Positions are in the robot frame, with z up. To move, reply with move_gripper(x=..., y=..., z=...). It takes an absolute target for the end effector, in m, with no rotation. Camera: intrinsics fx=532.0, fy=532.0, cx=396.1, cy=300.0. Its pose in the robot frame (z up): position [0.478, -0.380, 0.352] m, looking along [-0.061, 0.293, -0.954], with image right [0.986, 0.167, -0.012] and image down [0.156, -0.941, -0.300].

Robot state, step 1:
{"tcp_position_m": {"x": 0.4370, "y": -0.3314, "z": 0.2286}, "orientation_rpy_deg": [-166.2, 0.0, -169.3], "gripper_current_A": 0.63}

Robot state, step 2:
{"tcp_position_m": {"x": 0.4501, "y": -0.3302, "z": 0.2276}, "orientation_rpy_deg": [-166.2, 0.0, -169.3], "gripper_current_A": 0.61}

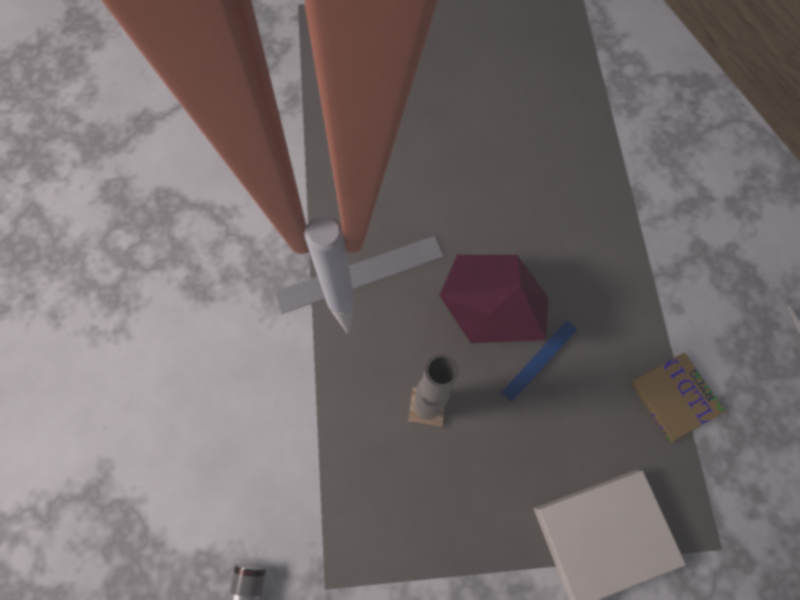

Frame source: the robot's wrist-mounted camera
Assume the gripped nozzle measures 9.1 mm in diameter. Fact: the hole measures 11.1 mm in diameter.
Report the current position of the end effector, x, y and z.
{"x": 0.4501, "y": -0.3302, "z": 0.2276}
